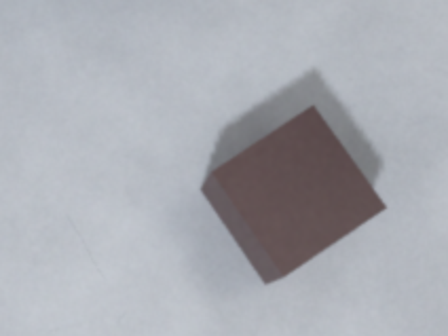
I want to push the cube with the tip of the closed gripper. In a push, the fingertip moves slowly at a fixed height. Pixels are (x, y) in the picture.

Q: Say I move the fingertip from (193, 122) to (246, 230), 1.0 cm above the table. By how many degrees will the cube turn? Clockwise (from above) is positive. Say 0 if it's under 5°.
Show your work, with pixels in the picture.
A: In the picture, it goes mostly down.
The center of mass is at (288, 198). Projected to the push's height, it's at (284, 201).
The push's line passes left of the center of mass.
Pushing down, left of the center of mass, turns it counterclockwise.
Answer: -35
